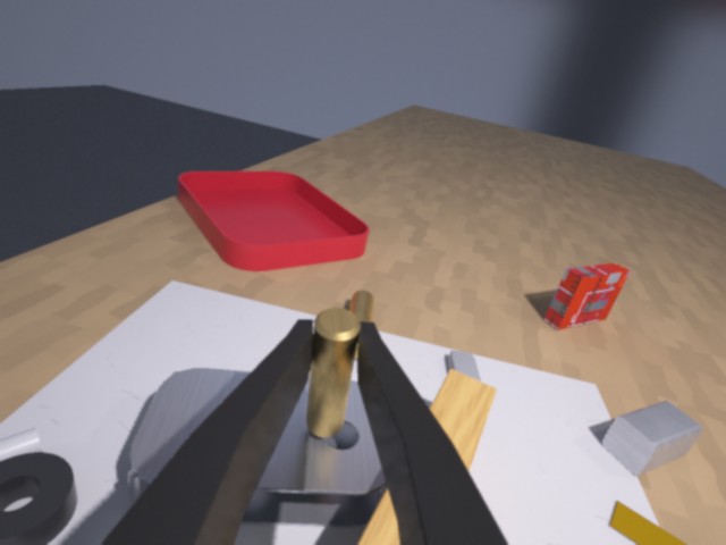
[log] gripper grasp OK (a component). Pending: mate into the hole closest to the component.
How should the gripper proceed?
Swing the component's top 10° away from the camera, pivoting on its leading end. Move the component 8 mm right and 2 mm towards the camera. Then slide it straight in.
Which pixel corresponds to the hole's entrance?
[340, 434]
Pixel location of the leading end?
[324, 422]
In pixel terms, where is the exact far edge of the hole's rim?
[342, 419]
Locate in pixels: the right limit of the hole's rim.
[359, 438]
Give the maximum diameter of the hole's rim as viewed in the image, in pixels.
39 px
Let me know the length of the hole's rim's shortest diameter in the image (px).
30 px
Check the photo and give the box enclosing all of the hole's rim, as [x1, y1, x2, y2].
[321, 419, 359, 450]
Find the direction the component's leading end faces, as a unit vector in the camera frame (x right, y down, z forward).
[-0.13, 0.78, 0.61]
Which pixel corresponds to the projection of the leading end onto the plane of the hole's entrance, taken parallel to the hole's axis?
[323, 427]
